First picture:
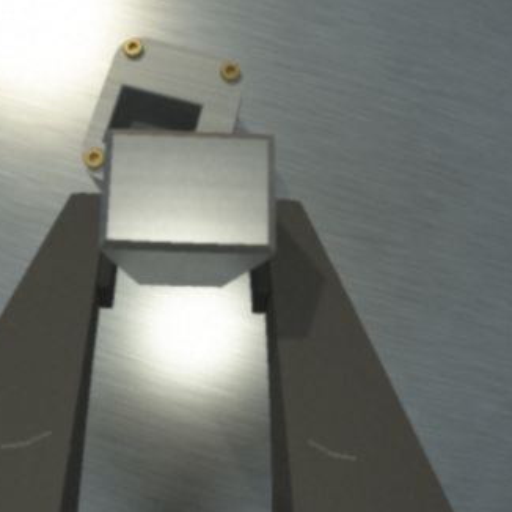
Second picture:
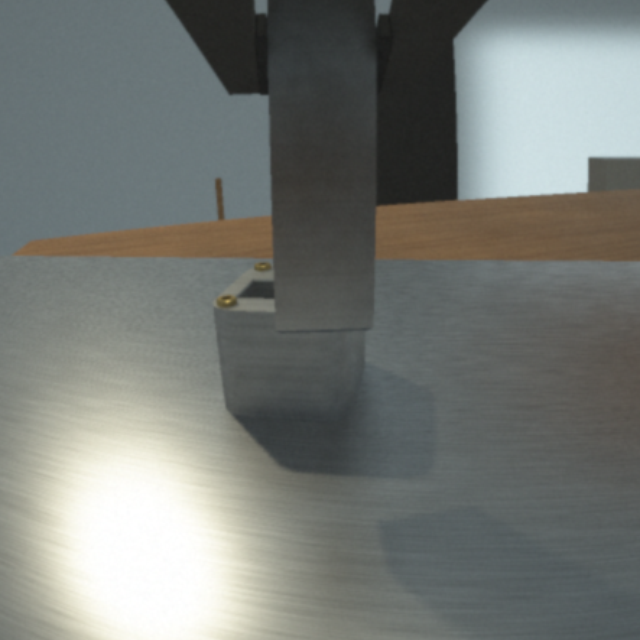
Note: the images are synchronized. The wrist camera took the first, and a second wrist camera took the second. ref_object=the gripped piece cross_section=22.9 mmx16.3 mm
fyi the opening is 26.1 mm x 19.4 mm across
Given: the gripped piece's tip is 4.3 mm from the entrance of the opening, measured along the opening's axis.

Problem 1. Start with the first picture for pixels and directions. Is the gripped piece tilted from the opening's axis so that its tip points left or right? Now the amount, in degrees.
left, 2.0 degrees
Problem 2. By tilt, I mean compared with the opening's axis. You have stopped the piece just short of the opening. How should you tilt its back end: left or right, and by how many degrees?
Left, 2.0°
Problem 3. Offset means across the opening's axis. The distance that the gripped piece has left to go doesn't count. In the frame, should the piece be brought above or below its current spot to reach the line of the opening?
Above
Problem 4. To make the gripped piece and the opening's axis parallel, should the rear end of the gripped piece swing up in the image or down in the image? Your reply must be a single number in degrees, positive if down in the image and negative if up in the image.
-1.4
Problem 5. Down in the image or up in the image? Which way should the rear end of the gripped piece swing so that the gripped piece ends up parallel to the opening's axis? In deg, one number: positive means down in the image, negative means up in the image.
-1.4
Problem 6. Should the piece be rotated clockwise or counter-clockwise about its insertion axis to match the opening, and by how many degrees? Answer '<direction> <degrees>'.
clockwise 14.1
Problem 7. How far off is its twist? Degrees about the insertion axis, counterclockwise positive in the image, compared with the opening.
+14.1
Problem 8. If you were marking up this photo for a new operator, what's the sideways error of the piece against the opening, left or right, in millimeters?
Right, 8.5 mm
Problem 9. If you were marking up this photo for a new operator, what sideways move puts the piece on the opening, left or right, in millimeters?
Left, 8.5 mm
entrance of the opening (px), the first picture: (153, 123)
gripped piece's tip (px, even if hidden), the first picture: (181, 258)
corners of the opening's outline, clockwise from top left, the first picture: (122, 85), (202, 105), (185, 163), (103, 141)
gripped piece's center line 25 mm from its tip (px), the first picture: (182, 247)
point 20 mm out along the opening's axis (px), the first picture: (148, 97)
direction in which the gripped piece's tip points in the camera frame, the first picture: [0.02, 0.25, 0.97]
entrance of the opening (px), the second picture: (283, 288)
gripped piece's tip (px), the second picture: (322, 320)
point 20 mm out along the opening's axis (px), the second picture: (279, 228)
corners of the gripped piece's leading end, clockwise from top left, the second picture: (281, 311), (359, 309), (367, 330), (281, 333)
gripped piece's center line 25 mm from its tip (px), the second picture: (321, 222)
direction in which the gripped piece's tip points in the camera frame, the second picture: [0.01, 0.96, 0.27]
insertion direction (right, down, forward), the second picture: [0.05, 0.97, 0.25]
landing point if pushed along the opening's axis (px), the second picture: (323, 336)
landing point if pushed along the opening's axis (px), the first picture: (181, 260)
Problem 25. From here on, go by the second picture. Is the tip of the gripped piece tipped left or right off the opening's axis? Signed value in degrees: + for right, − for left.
-2.0
